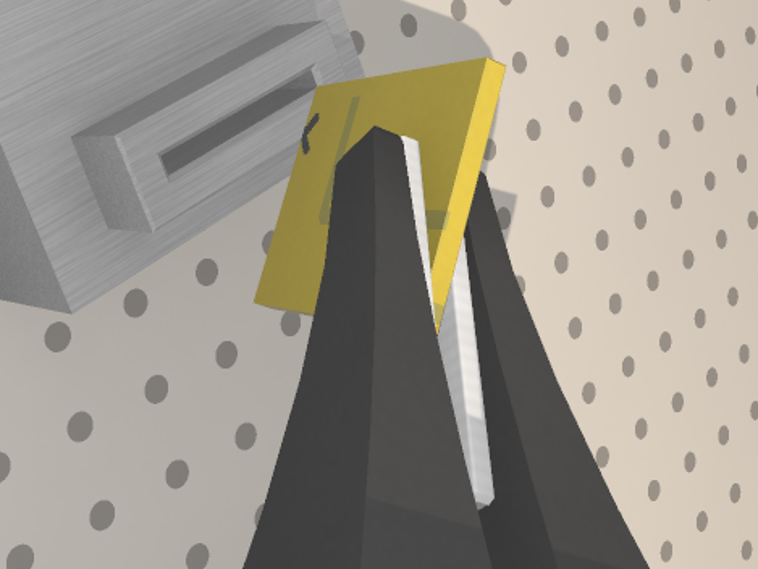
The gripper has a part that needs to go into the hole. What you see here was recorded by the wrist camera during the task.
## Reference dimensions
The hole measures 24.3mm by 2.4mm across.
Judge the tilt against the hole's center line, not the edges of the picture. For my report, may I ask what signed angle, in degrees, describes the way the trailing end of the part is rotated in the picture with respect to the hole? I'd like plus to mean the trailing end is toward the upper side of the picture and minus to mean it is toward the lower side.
+1.8°

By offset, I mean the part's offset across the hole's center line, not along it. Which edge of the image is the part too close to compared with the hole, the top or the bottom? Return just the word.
bottom

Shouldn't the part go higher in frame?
Yes

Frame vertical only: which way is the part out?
Toward the bottom

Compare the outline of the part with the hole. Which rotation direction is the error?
Counterclockwise

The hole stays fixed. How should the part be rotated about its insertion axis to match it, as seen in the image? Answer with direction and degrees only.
clockwise 44.8 degrees

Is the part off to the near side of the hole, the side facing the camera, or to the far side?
near

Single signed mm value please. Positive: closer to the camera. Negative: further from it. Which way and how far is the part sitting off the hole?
3

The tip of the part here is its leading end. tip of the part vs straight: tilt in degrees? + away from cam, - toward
+12.9°

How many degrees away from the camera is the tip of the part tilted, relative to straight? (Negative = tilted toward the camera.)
12.9°

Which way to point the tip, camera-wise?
Toward the camera.
